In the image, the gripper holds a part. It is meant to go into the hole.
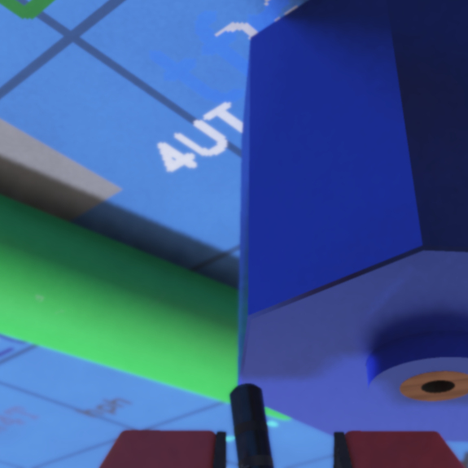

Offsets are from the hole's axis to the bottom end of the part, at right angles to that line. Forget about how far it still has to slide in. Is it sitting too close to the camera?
Yes
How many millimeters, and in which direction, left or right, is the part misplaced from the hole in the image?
20.8 mm, left
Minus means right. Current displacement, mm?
20.8 mm
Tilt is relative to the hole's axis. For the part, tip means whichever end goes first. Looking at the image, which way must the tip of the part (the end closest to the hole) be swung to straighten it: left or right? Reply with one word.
right
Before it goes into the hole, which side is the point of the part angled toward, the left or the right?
It's angled toward the left.
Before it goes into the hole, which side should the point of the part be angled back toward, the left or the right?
It should be angled back toward the right.
